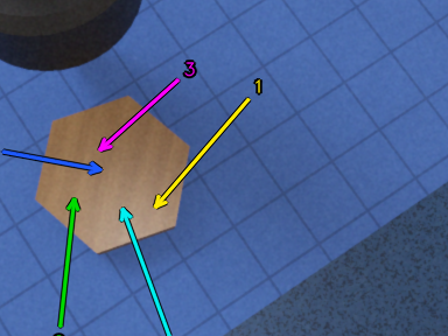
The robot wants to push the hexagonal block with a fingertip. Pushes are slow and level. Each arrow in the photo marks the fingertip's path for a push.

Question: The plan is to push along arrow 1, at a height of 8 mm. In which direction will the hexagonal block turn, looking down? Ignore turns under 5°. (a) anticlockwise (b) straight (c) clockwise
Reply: c
